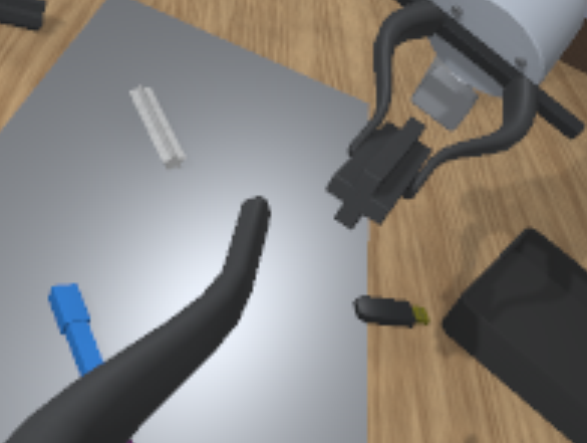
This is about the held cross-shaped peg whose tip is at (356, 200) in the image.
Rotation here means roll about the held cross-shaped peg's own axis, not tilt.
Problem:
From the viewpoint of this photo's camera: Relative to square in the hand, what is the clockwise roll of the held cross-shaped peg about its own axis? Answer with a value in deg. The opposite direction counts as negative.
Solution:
-5
